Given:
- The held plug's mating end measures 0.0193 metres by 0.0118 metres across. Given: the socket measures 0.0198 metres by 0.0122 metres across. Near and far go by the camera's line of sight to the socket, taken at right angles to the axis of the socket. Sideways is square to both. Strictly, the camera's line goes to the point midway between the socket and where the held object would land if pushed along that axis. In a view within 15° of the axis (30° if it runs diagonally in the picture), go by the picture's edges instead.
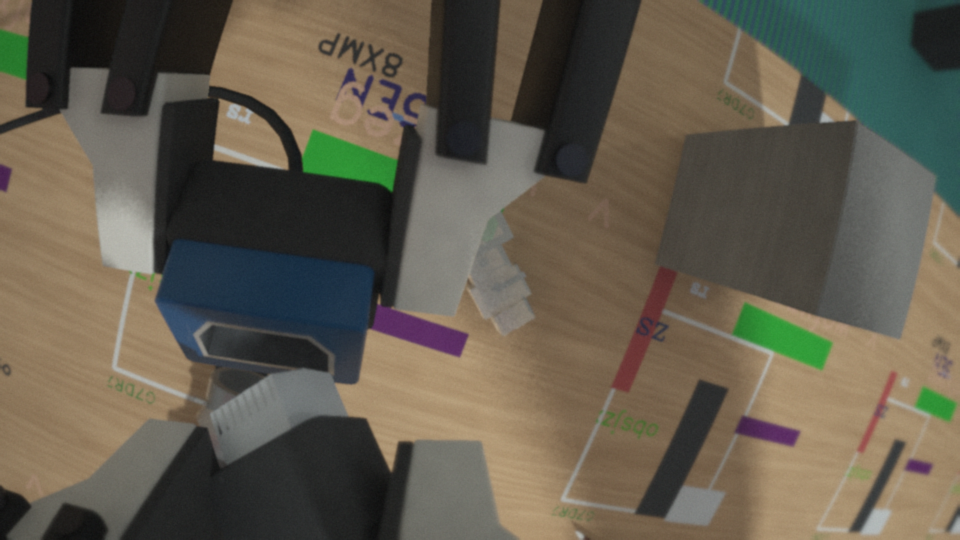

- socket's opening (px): [263, 348]
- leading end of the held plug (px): [263, 396]
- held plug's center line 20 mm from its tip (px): [311, 517]
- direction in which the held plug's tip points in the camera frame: [-0.45, -0.81, 0.37]
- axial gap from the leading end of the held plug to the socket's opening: 5.3 mm
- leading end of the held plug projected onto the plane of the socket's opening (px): [268, 365]
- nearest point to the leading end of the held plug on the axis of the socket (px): [257, 382]

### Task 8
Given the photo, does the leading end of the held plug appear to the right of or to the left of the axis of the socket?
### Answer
right

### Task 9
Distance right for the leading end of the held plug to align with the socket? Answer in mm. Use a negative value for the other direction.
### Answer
-1.3

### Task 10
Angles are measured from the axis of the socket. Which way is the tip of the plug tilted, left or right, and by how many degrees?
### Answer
Left, 28 degrees

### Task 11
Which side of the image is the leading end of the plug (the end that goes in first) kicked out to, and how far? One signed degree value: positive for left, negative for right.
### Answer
28°

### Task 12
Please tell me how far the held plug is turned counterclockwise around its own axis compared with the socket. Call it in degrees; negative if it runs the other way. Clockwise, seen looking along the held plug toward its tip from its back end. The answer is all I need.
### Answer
+35

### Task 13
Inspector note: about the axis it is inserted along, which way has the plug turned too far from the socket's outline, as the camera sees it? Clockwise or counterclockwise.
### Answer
counterclockwise

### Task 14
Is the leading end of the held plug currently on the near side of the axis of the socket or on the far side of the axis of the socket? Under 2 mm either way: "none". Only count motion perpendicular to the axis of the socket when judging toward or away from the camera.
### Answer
far side

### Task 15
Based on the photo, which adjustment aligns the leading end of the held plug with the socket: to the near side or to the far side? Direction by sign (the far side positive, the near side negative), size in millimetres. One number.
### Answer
-6.5
